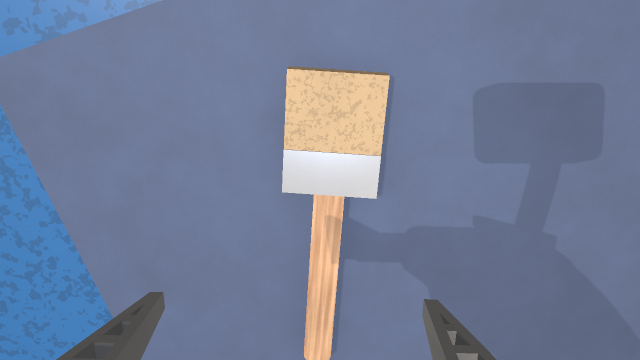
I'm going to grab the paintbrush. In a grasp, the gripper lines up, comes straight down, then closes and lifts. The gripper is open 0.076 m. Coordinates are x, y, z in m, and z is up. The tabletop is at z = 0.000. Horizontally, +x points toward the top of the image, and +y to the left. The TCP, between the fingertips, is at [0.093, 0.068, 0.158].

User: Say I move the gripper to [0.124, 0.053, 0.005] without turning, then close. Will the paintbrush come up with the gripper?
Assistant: Yes

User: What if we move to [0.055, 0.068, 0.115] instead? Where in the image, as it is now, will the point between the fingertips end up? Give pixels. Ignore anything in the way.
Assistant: [303, 325]

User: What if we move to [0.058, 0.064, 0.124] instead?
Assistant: [312, 331]

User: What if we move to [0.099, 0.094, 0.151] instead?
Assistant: [211, 273]

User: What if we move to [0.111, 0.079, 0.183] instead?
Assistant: [238, 298]
